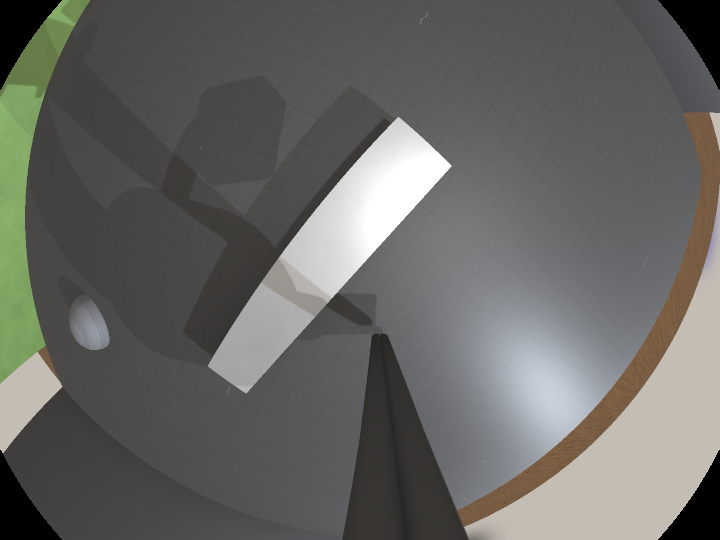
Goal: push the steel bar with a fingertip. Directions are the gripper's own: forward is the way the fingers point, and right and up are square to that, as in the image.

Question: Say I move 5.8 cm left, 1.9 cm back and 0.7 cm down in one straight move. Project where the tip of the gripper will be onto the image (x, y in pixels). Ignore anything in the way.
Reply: (258, 366)

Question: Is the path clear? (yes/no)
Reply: yes
